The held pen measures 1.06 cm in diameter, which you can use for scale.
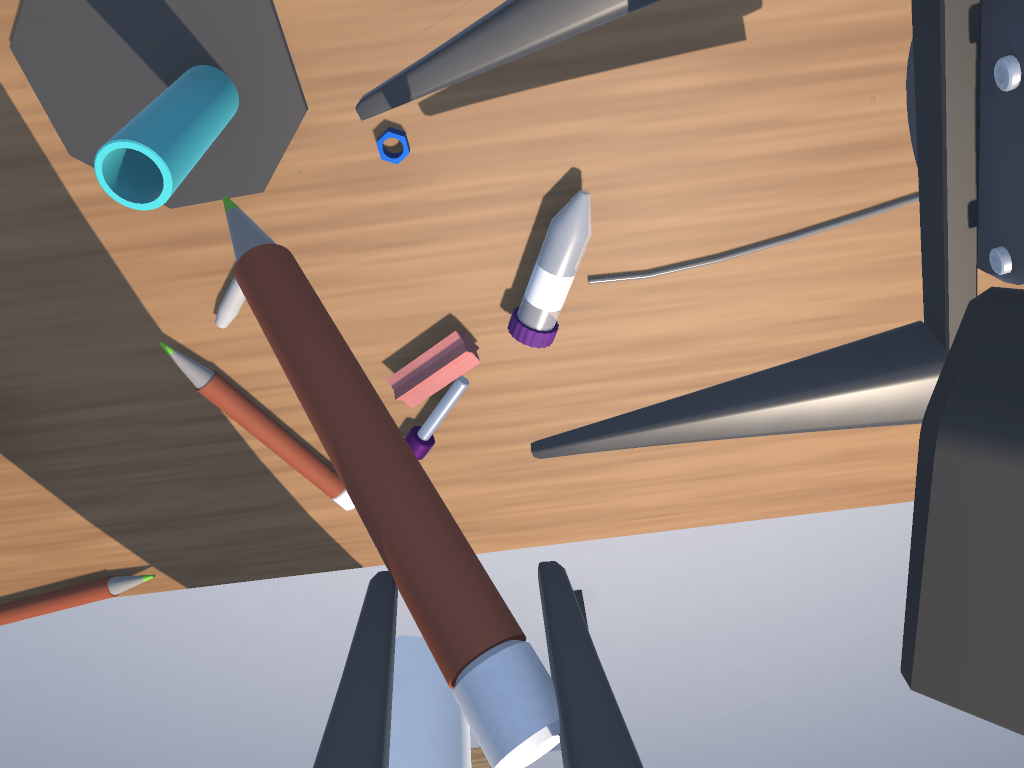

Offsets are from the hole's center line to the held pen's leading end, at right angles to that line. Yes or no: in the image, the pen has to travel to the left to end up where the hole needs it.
Yes
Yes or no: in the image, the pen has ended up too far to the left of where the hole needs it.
No
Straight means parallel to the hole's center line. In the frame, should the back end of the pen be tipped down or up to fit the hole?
up
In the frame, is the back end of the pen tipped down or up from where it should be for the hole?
down
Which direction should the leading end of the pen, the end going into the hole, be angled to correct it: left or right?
right
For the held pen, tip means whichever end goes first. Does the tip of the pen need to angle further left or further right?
Further right
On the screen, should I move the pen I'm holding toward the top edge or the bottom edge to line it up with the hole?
bottom
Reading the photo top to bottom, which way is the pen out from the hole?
Toward the top
